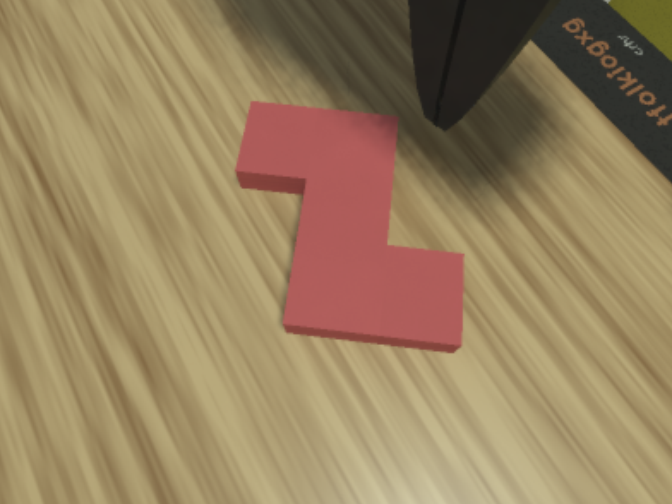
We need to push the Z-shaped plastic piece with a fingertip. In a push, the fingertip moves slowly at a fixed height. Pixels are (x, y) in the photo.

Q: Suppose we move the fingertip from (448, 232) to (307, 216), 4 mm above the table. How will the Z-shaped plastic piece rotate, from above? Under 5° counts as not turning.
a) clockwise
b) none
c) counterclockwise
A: b
